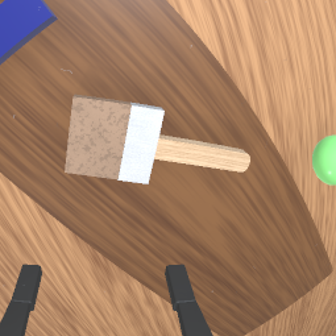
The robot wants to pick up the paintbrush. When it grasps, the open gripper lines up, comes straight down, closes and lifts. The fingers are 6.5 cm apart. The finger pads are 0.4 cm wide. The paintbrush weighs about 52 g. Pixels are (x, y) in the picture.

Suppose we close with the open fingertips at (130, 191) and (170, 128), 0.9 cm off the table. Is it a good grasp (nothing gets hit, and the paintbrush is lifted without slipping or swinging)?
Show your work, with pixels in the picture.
Way in: clear.
The fingers overlap it by 0.4 cm from their tips.
Width at the pads: 4.4 cm
Once gripped, the pads press on it about 20° from head-on.
Weight: about 52 g
Center of mass: (143, 144), 1.3 cm horizontally from the middle of where it's gripped
The pads can hold that.
Answer: Yes.
